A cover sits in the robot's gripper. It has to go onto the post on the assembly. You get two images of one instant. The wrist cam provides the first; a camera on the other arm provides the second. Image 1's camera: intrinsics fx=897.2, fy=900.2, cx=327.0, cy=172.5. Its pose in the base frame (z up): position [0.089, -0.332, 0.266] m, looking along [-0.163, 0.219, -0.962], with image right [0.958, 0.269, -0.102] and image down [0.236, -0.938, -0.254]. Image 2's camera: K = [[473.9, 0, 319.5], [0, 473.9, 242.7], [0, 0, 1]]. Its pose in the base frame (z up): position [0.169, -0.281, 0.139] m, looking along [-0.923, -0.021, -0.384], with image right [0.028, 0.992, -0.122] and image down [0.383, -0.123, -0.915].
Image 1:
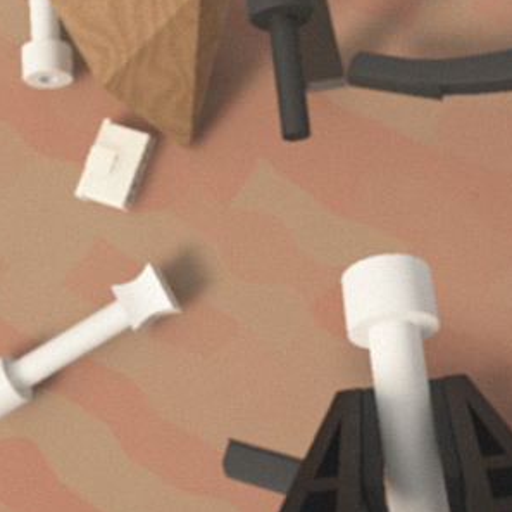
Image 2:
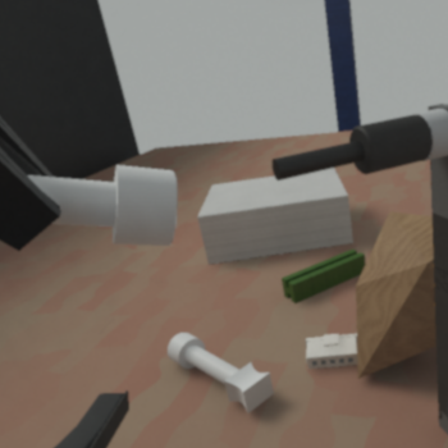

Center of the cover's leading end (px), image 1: [385, 274]
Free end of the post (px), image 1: [296, 136]
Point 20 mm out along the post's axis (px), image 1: [310, 245]
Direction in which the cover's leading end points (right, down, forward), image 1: [-0.09, -0.83, 0.55]
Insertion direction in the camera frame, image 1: [-0.13, -0.96, 0.27]
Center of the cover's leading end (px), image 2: [171, 208]
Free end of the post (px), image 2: [275, 169]
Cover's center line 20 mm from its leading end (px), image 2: [58, 201]
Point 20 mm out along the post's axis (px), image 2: [194, 188]
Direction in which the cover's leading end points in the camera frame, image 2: [0.89, 0.04, 0.45]
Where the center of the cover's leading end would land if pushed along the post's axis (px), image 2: [294, 179]
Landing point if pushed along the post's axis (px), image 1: [364, 126]
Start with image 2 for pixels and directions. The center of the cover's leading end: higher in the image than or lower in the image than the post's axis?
Lower
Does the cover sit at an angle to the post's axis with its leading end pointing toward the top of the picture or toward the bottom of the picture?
Down
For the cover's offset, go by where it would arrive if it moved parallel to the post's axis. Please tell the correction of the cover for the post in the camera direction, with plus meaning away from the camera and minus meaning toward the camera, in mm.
+12 mm
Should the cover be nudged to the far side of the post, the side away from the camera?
Yes
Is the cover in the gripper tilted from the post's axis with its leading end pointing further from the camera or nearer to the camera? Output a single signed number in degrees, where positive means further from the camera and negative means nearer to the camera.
5
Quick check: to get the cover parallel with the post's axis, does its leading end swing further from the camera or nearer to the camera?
Nearer
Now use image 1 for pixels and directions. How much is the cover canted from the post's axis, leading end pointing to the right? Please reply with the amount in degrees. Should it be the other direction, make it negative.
1
